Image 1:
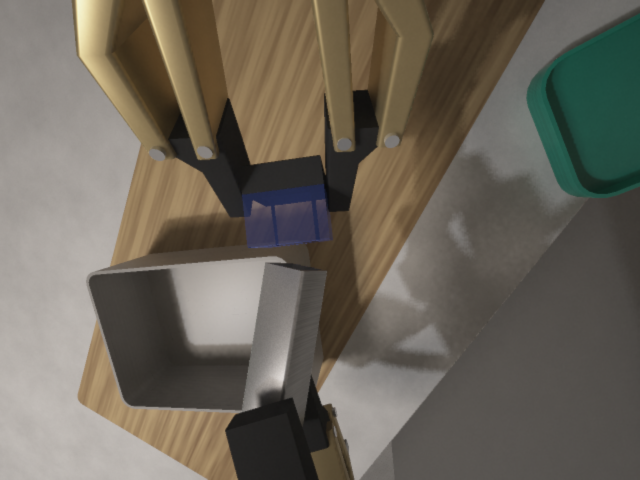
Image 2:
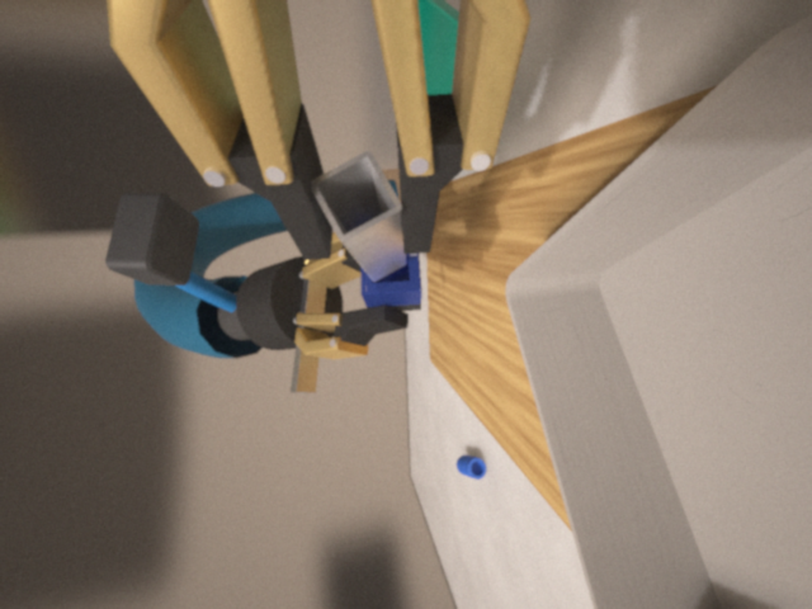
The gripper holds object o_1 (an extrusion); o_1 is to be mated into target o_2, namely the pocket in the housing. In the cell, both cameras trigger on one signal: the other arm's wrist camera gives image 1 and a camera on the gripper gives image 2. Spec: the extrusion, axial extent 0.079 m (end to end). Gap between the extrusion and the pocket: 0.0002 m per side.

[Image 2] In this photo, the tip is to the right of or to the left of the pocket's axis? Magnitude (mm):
4 mm left

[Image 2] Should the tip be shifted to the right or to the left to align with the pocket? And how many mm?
4 mm right

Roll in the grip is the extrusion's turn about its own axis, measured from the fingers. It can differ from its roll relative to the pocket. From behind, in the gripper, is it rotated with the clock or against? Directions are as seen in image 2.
against

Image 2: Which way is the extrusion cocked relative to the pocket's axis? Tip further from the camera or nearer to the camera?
further

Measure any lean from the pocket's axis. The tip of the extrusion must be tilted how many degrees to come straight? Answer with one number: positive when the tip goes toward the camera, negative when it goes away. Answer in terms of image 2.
+15.2°

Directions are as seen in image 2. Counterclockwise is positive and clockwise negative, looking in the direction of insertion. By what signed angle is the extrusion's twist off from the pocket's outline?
+25.6°

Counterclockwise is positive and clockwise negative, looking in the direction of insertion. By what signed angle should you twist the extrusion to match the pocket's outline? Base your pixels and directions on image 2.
-25.6°

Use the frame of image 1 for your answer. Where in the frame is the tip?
(297, 266)

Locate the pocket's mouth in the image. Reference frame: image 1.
(295, 243)

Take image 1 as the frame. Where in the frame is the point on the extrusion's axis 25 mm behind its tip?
(287, 324)

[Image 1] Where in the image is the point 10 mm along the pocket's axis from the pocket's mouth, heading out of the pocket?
(298, 266)

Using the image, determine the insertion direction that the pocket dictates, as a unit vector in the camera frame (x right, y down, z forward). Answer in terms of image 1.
[-0.11, -0.99, 0.03]

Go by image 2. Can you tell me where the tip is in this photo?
(381, 256)

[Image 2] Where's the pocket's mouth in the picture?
(390, 265)

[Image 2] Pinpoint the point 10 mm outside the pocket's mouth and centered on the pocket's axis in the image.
(388, 256)

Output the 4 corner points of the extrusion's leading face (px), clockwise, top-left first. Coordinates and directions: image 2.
(355, 249), (388, 230), (407, 263), (373, 282)

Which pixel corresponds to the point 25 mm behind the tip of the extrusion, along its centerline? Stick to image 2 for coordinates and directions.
(375, 244)

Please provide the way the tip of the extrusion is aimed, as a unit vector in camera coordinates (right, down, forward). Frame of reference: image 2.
[0.02, 0.07, 1.00]

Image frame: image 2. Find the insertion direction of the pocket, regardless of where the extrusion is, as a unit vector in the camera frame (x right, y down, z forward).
[0.03, 0.34, 0.94]

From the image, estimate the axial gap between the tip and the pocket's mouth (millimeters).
10

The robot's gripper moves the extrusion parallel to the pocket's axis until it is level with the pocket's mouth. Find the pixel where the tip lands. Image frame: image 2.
(382, 265)

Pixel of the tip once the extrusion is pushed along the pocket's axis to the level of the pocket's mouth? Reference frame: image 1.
(294, 243)

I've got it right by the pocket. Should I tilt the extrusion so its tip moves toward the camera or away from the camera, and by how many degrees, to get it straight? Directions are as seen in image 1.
Tip away from the camera, 2.5°

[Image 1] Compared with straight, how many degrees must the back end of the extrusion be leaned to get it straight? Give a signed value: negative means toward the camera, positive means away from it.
-2.5°
